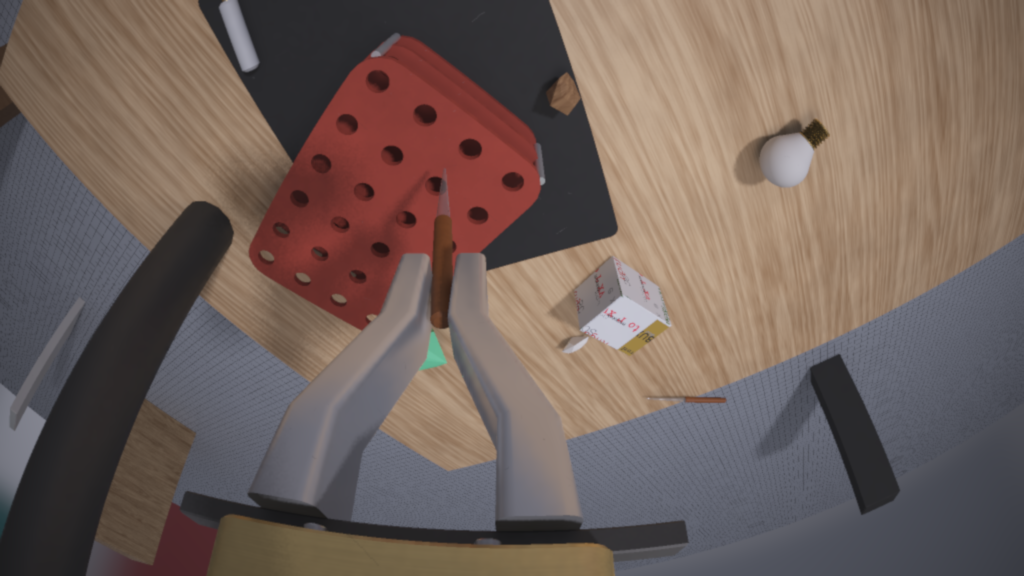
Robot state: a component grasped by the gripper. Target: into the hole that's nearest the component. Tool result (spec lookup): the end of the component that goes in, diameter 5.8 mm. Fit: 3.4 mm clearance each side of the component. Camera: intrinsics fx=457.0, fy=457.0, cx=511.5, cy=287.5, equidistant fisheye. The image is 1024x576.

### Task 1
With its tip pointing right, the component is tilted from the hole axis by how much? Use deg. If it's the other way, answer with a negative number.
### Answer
-5

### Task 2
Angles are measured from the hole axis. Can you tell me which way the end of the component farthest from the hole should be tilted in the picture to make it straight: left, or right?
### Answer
Left

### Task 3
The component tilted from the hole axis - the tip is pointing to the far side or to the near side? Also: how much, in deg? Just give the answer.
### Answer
6° to the far side

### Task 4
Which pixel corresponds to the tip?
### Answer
[444, 169]

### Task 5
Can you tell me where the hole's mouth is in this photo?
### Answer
[470, 149]

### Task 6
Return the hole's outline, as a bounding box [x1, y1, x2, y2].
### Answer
[458, 138, 482, 159]

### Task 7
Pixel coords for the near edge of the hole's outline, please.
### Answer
[472, 138]

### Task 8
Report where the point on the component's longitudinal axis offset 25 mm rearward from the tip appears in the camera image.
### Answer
[443, 192]

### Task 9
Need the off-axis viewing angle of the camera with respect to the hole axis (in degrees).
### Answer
26

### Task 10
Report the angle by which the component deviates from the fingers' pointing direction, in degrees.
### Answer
8

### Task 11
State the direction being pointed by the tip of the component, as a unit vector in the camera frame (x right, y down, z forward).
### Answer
[-0.11, -0.63, 0.77]

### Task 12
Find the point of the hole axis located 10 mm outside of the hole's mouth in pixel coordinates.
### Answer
[468, 157]

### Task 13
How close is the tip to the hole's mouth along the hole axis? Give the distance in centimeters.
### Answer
2.52 cm

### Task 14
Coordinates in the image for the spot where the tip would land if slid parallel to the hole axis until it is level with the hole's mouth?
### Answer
[450, 146]
